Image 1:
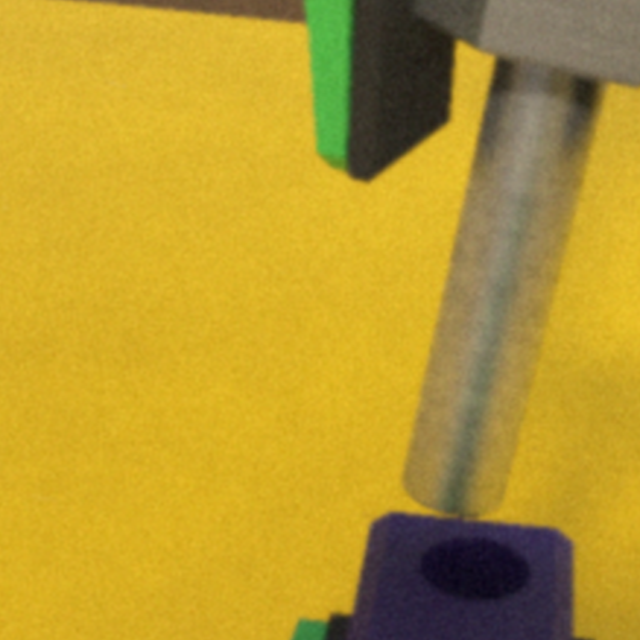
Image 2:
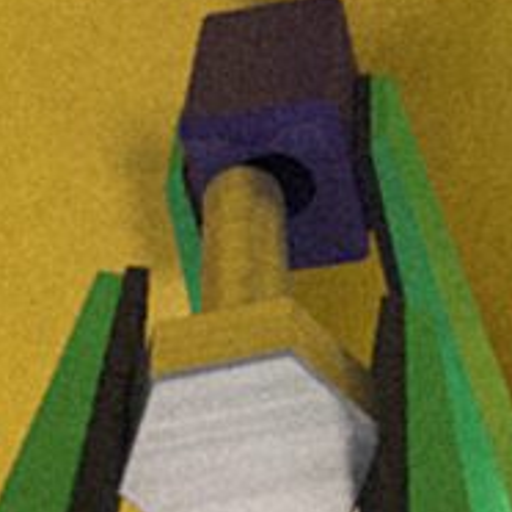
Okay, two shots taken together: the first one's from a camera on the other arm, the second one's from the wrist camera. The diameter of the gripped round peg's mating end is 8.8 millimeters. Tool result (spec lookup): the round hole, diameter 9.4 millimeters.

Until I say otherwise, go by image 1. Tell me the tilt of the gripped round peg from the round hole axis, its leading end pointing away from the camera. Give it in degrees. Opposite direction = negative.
-7

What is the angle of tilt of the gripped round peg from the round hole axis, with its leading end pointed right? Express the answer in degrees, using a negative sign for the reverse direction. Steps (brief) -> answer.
Leading end at (450, 494)
30 mm back along its center line: (533, 146)
If it were straight, that would be at (482, 152)
The difference has a component of 50.6 px right
At about 13.31 px/mm, that's 50.6 / 13.31 = 3.8 mm
Its back end leans asin(3.8 / 30) = 7° that way, so its leading end points left
So: -7

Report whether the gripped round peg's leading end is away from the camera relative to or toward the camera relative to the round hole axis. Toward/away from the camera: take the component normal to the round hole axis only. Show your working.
Image 1: leading end at (450, 494), round hole at (474, 568)
Image 2: leading end at (243, 201), round hole at (275, 186)
Let g be the gap along the axis, d the offset away from image 1's camera, and s the offset to the right in image 1
s ≈ -2.6 mm
In image 1 it looks 5.8 mm out along the axis: 0.83 g + 0.56 d + 0.01 s = 5.8
In image 2 it looks 2.0 mm out along the axis: 0.59 g - 0.77 d - 0.26 s = 2.0
Solving: g = 5.4 mm, d = 2.4 mm
So: away
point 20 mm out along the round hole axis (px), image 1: (496, 355)
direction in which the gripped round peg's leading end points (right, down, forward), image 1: [-0.22, 0.90, 0.38]
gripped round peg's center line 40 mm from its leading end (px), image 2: (248, 418)
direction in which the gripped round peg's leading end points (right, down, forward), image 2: [-0.03, -0.43, 0.90]
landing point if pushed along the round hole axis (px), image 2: (247, 172)
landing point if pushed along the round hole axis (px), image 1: (445, 548)
